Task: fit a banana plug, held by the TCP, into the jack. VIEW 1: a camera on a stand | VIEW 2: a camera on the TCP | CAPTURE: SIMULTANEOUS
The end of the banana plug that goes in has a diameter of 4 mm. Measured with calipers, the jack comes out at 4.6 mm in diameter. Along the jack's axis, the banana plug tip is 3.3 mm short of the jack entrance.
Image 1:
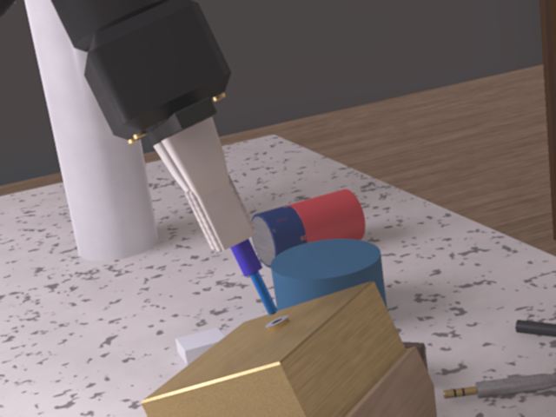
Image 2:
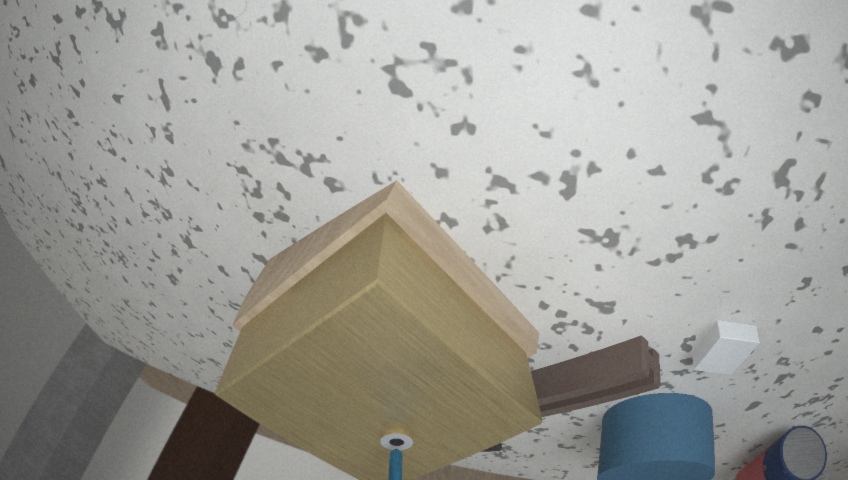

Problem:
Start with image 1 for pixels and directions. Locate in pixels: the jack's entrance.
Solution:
(277, 321)
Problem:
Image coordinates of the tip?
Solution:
(273, 313)
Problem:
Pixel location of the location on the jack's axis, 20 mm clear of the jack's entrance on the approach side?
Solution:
(254, 275)
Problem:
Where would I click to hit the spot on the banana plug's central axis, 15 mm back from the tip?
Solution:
(256, 278)
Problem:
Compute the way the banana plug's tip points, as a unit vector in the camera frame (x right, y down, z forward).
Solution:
[0.43, 0.90, 0.10]
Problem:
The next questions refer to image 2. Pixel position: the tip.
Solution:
(396, 451)
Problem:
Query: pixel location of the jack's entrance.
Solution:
(396, 442)
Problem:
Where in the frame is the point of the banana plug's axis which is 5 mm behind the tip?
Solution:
(395, 465)
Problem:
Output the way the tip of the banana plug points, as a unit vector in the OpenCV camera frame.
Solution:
[0.00, -0.52, 0.85]
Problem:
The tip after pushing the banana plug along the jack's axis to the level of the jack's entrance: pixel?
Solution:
(396, 442)
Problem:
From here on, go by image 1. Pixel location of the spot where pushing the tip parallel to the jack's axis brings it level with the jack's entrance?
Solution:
(277, 321)
